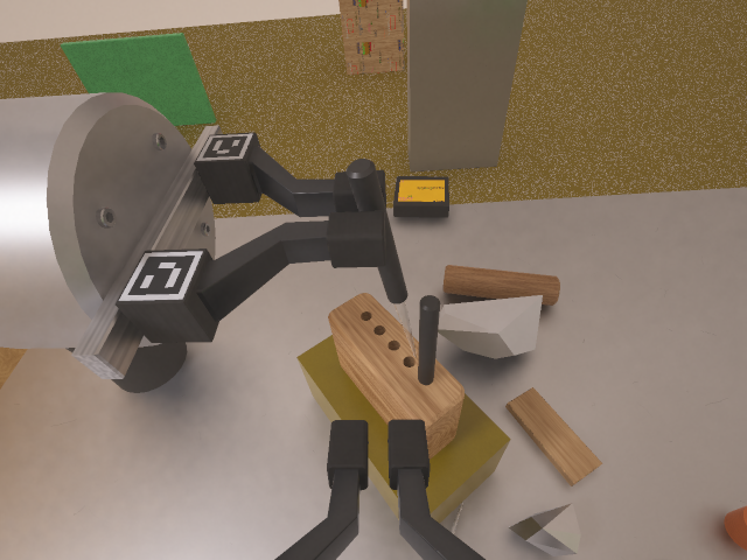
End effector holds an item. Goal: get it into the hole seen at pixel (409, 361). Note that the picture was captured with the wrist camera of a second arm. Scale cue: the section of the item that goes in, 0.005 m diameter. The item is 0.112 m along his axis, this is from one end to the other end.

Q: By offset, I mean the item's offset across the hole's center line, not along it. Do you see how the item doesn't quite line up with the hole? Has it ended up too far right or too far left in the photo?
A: It's ended up too far right.

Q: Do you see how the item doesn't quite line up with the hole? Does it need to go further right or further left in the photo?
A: It needs to go further left.

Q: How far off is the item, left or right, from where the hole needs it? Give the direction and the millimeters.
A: 3.1 mm right

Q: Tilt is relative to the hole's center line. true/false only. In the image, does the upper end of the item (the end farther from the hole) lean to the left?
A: true

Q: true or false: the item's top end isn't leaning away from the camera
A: true

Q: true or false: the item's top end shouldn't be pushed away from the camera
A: false

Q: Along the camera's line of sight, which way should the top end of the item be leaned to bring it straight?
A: Away from the camera

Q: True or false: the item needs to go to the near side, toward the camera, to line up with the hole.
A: False

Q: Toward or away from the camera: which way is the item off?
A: Toward the camera

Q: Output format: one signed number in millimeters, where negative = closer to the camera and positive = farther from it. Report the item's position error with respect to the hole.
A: -3.8
